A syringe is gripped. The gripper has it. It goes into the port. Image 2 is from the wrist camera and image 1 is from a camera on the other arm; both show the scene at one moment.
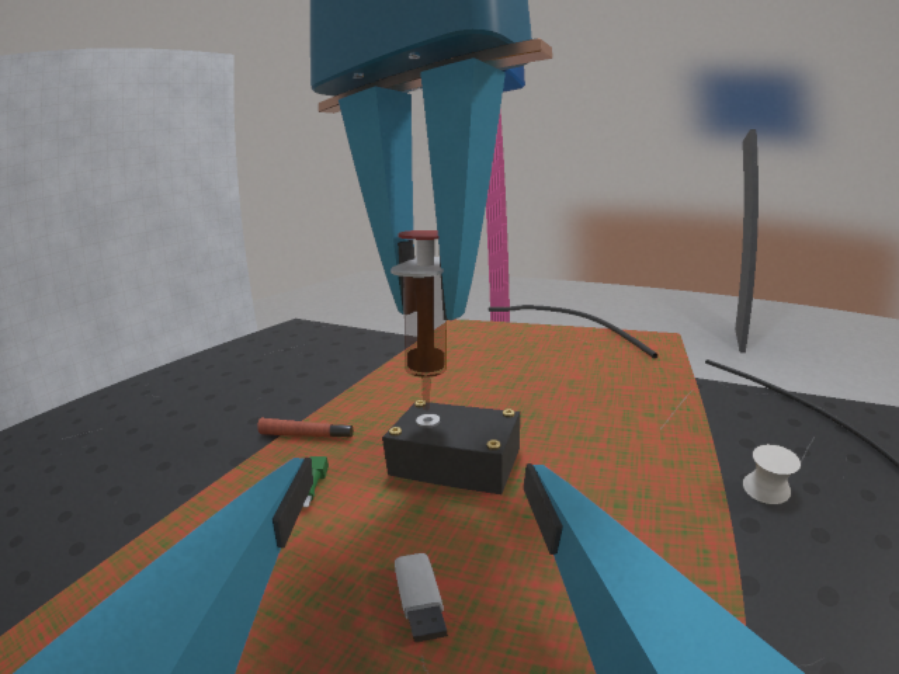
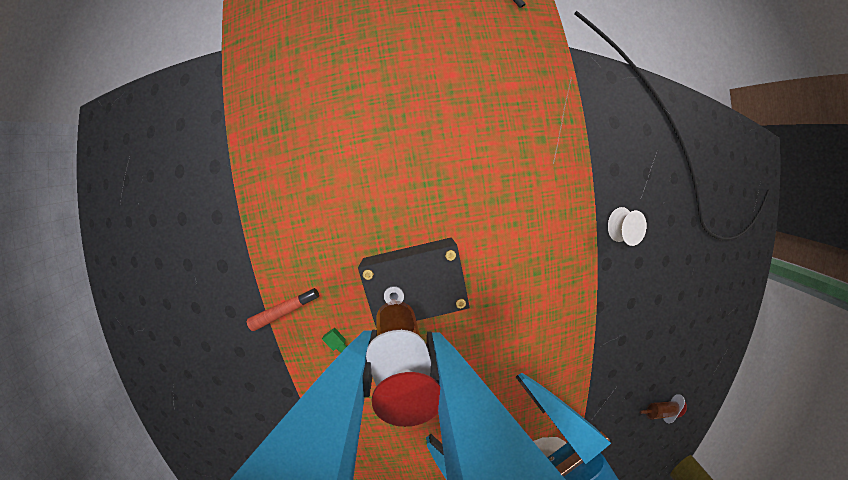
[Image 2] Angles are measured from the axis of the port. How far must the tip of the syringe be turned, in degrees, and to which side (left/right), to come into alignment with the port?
5 degrees, right
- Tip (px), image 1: [426, 408]
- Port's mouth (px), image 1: [428, 419]
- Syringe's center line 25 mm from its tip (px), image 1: [425, 366]
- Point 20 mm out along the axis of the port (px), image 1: [425, 386]
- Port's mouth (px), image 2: [393, 296]
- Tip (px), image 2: [393, 301]
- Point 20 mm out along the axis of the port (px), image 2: [392, 309]
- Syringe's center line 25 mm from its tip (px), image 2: [395, 319]
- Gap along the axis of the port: 7 mm
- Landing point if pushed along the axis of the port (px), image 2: [393, 297]
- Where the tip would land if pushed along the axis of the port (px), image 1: [427, 419]
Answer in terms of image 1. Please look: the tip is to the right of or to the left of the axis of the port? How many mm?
0 mm
